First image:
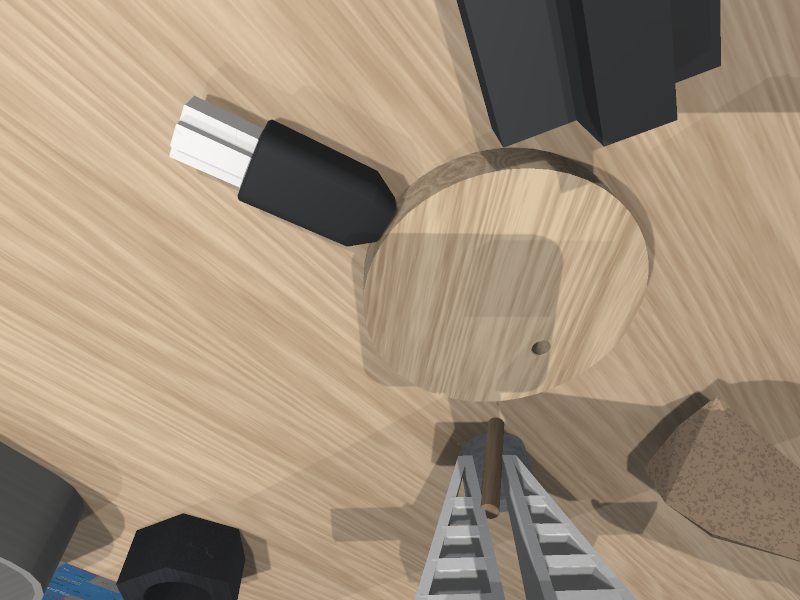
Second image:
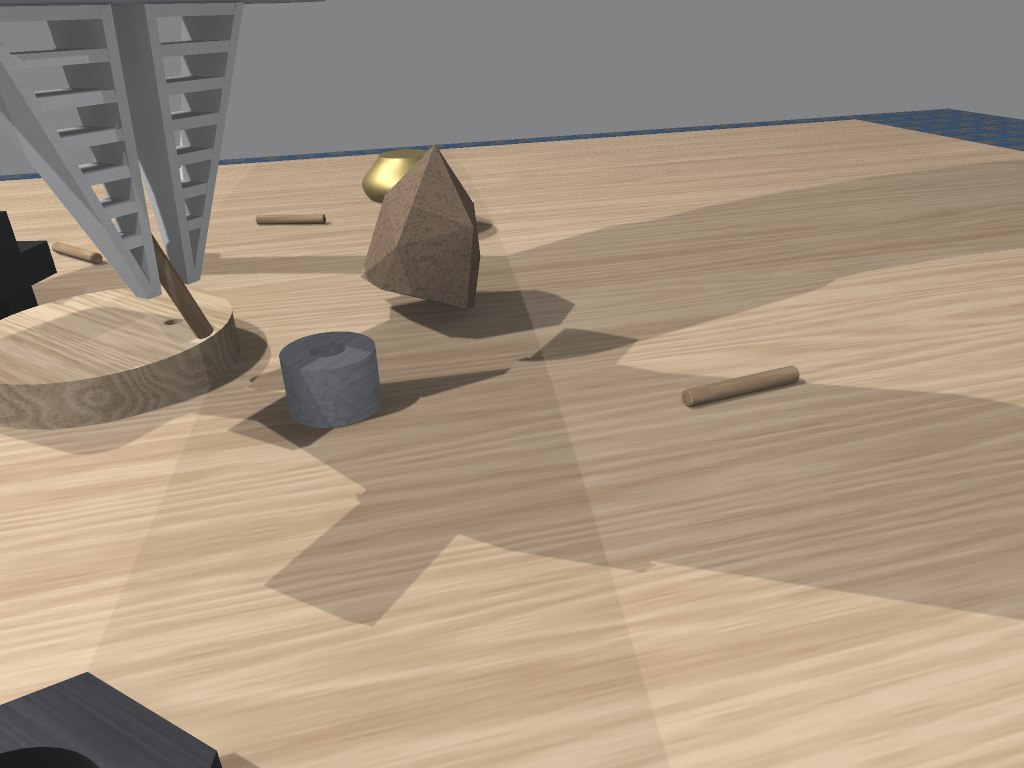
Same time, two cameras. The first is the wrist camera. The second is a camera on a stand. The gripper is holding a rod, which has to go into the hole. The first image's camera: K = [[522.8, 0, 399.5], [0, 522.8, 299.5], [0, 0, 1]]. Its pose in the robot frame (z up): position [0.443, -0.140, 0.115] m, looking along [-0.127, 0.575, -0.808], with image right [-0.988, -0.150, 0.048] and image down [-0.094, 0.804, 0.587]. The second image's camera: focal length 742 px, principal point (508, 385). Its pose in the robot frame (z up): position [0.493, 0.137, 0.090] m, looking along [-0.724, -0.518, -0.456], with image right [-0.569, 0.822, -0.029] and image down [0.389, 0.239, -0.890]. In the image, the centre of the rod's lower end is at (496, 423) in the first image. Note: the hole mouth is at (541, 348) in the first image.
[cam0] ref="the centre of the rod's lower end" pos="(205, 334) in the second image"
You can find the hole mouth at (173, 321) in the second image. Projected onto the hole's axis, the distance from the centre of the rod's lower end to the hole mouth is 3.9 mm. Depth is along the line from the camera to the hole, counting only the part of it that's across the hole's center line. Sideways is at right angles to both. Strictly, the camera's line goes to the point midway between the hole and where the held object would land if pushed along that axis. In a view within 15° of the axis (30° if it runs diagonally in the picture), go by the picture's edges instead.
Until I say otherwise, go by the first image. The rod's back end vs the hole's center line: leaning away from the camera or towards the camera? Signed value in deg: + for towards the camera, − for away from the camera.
14.9
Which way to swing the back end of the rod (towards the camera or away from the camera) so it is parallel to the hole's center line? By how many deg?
away, 14.9°
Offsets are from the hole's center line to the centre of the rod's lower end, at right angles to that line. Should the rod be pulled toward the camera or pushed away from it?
pulled
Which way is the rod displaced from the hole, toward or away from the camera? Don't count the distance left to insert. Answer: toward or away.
away
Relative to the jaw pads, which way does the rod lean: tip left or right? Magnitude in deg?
right, 15.3°
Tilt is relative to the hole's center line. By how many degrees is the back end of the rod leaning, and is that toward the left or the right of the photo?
10.5°, toward the left.
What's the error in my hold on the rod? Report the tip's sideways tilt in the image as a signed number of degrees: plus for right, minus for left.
10.5°
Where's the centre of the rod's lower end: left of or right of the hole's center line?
left
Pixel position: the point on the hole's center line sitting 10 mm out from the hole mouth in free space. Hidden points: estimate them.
(552, 375)
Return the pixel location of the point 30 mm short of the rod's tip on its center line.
(489, 503)
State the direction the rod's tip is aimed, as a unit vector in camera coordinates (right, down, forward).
[0.21, -0.42, 0.88]
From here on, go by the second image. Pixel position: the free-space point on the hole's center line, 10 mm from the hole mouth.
(165, 287)
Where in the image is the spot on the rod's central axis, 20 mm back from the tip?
(162, 267)
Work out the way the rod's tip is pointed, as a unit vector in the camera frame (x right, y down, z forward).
[0.30, 0.77, 0.57]
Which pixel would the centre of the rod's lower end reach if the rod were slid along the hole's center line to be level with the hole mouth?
(209, 348)
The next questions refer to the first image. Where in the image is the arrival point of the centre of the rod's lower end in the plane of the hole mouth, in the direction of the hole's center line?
(493, 412)
